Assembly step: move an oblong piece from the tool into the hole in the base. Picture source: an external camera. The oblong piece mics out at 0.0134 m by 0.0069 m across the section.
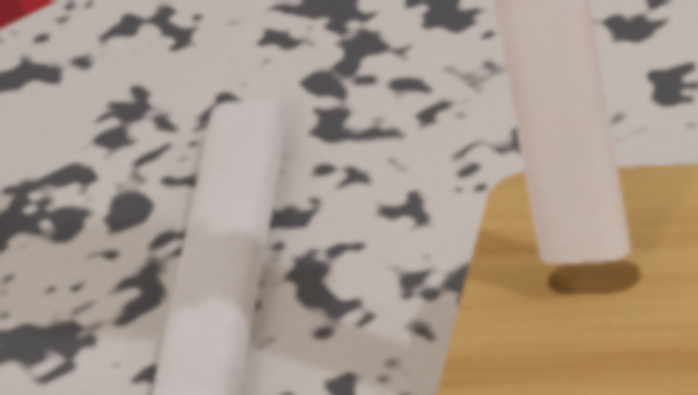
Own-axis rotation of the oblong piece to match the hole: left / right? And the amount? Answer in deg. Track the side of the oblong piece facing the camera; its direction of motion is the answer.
3° left
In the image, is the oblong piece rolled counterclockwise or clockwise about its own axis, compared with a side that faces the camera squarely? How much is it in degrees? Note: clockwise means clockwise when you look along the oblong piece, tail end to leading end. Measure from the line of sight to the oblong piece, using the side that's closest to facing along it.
11° clockwise
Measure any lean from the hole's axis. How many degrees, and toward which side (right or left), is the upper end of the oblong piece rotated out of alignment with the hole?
4° to the right
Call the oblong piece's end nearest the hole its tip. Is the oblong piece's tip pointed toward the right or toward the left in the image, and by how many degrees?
Toward the left, 4°
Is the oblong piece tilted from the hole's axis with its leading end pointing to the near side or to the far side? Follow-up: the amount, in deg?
15° to the near side
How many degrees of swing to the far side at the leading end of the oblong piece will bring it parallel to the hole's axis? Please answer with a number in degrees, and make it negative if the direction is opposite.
15
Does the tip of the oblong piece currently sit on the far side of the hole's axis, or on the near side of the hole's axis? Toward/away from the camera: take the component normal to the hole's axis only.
Near side
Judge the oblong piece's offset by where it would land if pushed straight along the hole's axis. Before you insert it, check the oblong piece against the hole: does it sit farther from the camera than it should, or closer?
Closer
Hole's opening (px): (594, 277)
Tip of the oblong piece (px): (585, 253)
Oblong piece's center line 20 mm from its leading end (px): (563, 125)
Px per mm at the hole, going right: 6.7
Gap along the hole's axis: 5.9 mm
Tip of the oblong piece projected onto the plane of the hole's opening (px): (593, 283)
